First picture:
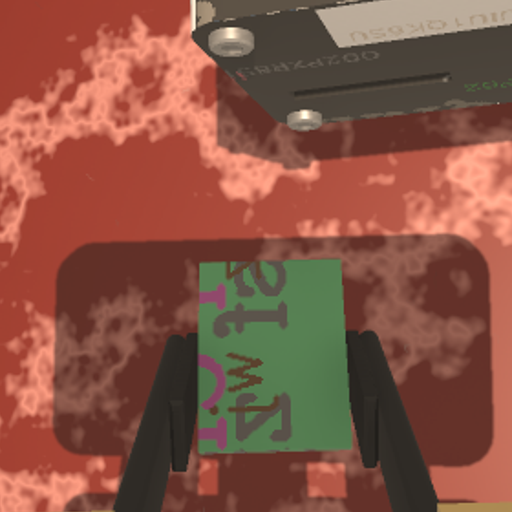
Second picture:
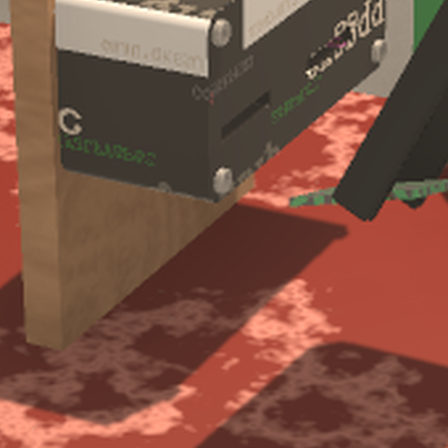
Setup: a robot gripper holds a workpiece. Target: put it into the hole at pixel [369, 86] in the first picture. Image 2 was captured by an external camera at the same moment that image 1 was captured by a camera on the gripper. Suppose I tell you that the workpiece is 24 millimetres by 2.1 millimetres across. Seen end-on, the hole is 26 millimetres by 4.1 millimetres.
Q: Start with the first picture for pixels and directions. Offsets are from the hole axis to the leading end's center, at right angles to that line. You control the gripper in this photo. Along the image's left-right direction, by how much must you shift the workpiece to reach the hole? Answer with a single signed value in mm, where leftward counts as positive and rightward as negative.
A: -17 mm
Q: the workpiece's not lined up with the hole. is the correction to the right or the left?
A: to the right
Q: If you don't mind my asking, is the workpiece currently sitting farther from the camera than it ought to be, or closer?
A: farther
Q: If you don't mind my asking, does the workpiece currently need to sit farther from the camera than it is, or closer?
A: closer
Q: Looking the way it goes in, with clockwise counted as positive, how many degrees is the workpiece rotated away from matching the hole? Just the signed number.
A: +17
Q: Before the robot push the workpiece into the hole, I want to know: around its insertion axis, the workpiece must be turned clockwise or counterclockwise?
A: Counterclockwise
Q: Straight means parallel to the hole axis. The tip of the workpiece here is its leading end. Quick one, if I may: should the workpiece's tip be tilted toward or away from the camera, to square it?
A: Toward
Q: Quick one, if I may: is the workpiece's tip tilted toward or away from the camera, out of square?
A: Away
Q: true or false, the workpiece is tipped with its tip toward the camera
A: false
